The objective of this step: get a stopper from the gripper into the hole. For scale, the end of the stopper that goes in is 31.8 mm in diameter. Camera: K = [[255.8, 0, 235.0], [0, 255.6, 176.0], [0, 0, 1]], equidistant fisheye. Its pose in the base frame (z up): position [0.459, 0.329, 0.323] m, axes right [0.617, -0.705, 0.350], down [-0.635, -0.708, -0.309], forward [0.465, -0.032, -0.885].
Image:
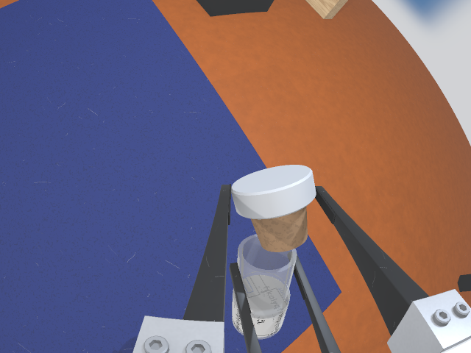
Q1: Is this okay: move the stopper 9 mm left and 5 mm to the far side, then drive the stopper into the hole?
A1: Not yet. Swing the stopper's tail end 18.1 degrees right and 8.5 degrees to the near side, pivoting on its leading end. Then make that move, and guide it straight in.

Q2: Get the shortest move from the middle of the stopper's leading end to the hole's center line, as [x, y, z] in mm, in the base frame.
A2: [-0.1, 7.3, -6.8]
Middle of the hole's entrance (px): (267, 251)
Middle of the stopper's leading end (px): (284, 238)
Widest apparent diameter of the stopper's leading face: 47 px
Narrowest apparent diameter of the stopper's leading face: 23 px
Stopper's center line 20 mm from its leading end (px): (277, 207)
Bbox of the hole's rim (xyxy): [242, 235, 292, 269]
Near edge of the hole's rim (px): (264, 269)
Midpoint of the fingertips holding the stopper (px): (272, 188)
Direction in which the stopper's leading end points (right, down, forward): [0.25, 0.94, 0.23]
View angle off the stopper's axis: 60.5 degrees
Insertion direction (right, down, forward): [-0.02, 0.90, 0.44]
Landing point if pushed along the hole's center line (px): (280, 258)
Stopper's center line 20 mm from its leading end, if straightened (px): (288, 210)
